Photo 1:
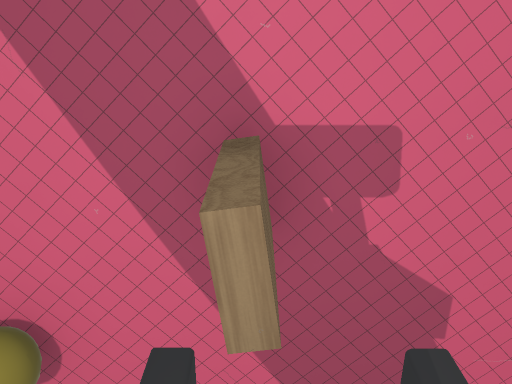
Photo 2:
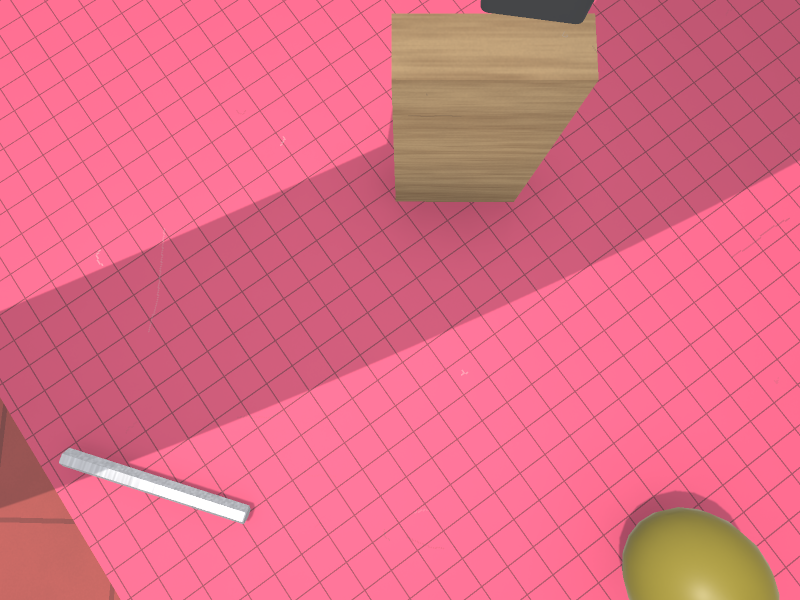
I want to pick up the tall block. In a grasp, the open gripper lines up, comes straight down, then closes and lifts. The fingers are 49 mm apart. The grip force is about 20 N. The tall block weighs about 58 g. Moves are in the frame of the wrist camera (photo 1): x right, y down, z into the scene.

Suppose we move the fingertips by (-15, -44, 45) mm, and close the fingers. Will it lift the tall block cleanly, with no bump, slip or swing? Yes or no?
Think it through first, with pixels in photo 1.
Open fingertips: (171, 193) and (311, 194)
Their height above the table: 76 mm
Way in: clear.
The fingers overlap it by 21 mm from their tips.
Width at the pads: 19 mm
Once gripped, the pads press on it head-on.
Weight: about 58 g
Center of mass: (246, 222), 23 mm horizontally from the middle of where it's gripped
The pads can hold that.
Answer: Yes

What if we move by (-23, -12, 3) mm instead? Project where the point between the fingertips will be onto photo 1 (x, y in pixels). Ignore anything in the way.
(205, 323)

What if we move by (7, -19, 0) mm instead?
(327, 298)
